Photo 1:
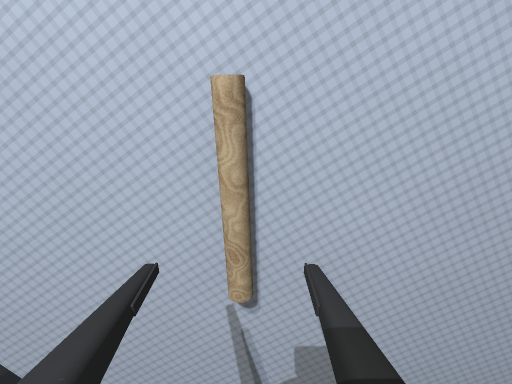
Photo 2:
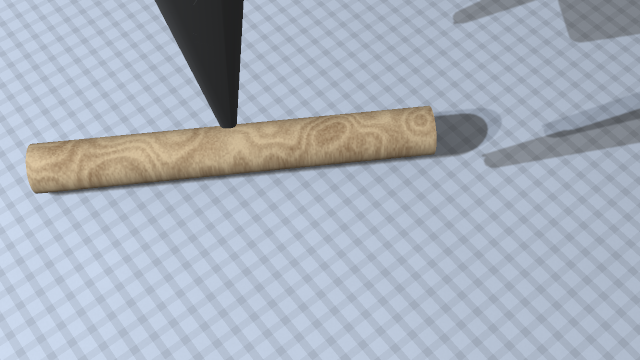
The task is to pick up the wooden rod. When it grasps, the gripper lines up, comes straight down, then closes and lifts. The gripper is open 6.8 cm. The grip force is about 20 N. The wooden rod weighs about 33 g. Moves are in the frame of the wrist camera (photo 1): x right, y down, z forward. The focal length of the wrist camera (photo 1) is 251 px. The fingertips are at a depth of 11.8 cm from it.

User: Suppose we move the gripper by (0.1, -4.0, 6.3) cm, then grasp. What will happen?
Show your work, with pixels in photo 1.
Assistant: Open fingertips: (194, 185) and (288, 186)
Their height above the table: 0.5 cm
Way in: clear.
The fingers overlap it by 1.6 cm from their tips.
Width at the pads: 2.0 cm
Once gripped, the pads press on it head-on.
Weight: about 33 g
Center of mass: (235, 202), 1.1 cm horizontally from the middle of where it's gripped
The pads can hold that.
Answer: It's held firmly, and lifts cleanly.

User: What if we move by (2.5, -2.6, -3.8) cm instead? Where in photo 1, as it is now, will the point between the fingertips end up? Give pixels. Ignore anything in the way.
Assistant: (299, 220)

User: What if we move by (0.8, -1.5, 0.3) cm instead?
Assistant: (248, 235)

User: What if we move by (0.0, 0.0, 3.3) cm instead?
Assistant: (237, 250)

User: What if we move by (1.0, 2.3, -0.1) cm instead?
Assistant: (252, 318)

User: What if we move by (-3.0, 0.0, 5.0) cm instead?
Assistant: (193, 245)

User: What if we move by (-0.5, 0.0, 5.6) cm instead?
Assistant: (232, 243)

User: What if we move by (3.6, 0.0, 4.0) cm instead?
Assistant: (295, 248)
